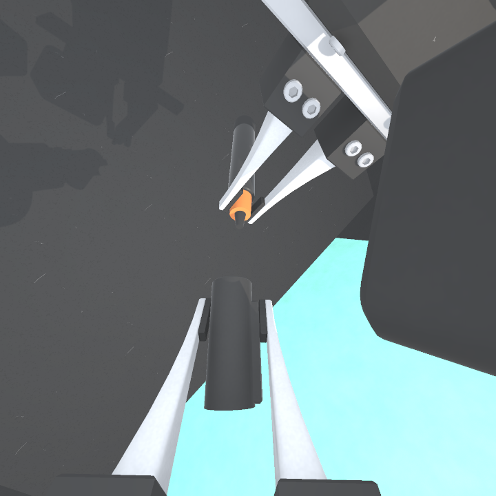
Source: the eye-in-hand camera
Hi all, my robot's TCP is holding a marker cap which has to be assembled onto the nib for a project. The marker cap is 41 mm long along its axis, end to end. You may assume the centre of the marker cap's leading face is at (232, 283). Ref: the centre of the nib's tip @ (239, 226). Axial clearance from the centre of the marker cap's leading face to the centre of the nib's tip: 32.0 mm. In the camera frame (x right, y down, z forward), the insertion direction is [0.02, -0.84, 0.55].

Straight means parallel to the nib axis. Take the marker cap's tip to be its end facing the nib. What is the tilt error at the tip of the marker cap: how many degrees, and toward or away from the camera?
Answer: 3° toward the camera
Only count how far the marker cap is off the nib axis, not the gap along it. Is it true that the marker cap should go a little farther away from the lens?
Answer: Yes
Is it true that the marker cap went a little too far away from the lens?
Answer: No
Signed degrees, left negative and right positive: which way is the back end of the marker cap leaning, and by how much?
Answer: +2°
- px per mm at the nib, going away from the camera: 1.3
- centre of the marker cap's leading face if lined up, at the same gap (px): (236, 286)
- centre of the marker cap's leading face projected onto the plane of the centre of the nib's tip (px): (235, 222)
